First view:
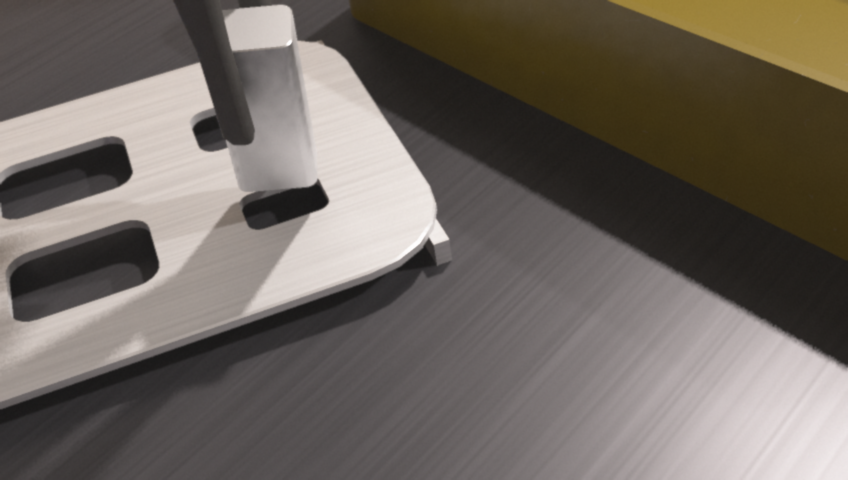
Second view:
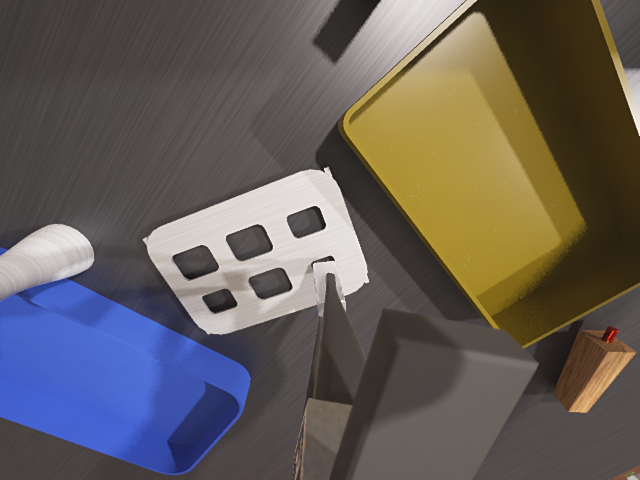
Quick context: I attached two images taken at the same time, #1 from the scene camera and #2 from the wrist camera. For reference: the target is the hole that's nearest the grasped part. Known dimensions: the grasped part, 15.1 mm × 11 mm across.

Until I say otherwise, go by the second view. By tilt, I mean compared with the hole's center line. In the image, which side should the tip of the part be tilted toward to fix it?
Right
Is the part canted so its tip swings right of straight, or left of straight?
Left
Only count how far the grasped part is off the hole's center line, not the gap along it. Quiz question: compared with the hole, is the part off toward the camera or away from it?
Toward it
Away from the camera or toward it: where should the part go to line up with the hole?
Away from it
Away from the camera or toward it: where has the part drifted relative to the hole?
Toward it
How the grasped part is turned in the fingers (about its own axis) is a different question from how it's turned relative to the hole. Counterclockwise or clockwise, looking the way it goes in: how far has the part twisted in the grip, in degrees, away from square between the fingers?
counterclockwise, 16.1 degrees
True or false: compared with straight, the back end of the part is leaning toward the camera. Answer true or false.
false
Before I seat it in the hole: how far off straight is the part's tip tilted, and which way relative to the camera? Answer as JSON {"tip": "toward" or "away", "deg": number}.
{"tip": "toward", "deg": 11.2}
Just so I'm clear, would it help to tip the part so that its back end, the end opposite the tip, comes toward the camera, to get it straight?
Yes
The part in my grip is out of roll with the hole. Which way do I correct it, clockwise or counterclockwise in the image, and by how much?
Counterclockwise, by 16.8°.
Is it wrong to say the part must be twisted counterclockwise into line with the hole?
No
